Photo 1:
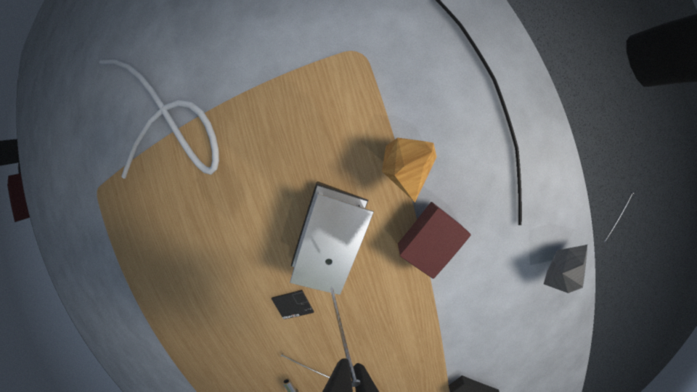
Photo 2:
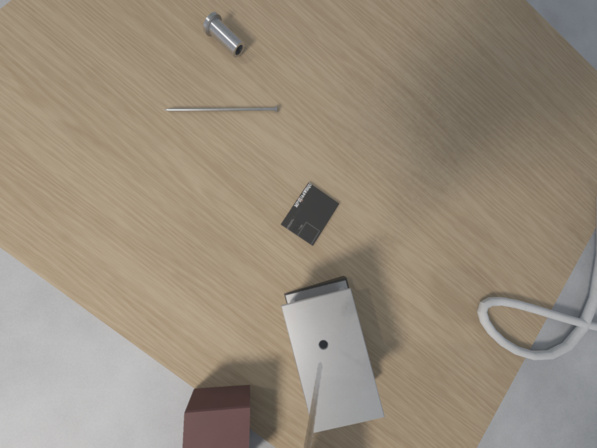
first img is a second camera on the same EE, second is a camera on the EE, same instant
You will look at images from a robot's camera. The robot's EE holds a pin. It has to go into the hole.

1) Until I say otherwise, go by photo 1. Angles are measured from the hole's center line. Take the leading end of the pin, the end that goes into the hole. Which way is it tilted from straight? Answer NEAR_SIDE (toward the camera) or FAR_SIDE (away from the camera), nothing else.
NEAR_SIDE

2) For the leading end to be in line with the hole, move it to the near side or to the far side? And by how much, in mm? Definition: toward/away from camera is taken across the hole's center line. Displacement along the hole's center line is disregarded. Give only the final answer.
3.2 mm to the near side

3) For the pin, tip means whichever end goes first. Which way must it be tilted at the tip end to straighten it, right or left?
right

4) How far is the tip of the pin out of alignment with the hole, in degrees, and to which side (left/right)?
4 degrees, left
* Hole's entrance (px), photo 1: (328, 262)
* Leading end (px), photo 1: (331, 286)
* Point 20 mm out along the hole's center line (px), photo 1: (330, 278)
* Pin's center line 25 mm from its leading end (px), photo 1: (338, 316)
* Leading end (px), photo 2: (320, 361)
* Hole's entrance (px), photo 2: (323, 344)
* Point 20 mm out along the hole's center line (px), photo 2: (324, 363)
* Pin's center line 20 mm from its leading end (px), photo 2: (316, 388)
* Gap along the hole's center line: 23.7 mm
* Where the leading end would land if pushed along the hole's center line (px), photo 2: (319, 339)
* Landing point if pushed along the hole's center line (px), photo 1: (329, 266)

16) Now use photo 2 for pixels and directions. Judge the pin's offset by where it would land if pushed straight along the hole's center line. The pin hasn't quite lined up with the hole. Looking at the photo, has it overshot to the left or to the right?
It has overshot to the left.
